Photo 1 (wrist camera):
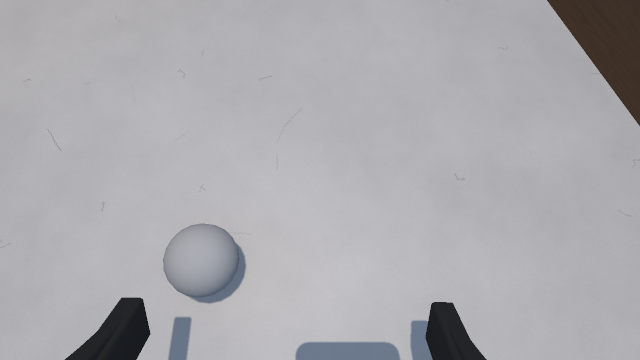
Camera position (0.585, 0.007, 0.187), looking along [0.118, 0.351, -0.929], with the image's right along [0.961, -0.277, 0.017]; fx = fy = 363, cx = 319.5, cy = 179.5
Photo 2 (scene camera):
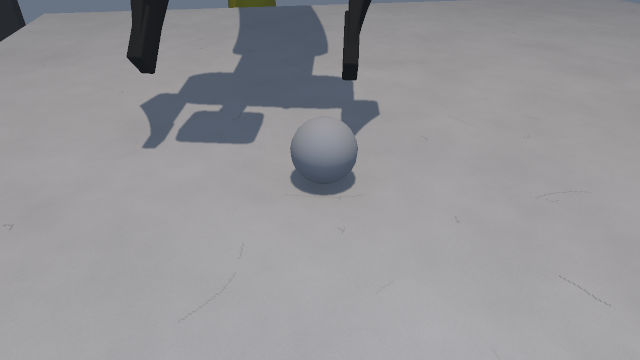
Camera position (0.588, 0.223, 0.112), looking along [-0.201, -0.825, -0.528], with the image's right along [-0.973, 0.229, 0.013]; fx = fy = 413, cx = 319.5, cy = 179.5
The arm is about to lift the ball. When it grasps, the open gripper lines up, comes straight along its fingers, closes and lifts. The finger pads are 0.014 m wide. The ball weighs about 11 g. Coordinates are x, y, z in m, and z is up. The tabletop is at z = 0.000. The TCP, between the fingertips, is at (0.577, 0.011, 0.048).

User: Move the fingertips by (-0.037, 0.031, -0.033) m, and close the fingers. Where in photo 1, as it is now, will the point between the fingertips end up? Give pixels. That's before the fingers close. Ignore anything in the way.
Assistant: (197, 274)

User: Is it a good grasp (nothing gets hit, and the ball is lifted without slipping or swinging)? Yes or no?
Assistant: Yes

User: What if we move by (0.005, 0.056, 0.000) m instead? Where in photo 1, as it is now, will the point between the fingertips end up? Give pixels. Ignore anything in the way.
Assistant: (267, 173)

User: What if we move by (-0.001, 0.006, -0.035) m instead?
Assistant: (287, 306)

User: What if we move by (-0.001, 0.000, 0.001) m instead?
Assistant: (284, 319)
